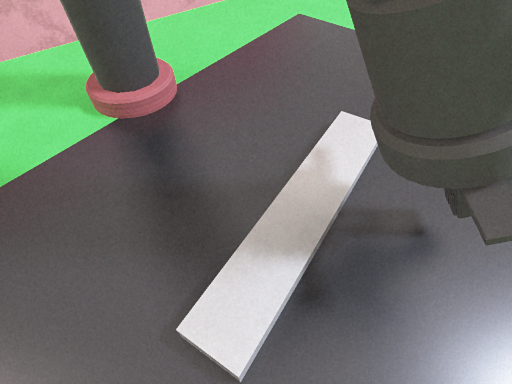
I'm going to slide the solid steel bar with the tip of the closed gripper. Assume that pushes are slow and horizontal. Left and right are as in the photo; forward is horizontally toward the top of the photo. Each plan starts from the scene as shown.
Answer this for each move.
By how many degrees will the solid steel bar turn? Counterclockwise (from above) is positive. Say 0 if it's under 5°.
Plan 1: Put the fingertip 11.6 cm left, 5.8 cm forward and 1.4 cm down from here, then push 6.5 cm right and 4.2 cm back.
-33
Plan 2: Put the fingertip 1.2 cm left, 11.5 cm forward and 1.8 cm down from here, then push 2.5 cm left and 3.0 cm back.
0
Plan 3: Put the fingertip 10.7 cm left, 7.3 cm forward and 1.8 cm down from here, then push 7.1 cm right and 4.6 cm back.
-34
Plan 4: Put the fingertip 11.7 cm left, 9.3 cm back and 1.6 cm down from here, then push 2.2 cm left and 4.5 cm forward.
-16
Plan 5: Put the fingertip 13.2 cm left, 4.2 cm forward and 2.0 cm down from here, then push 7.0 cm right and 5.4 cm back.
-30
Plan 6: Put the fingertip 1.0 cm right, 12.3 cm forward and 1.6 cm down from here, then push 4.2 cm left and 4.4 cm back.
0
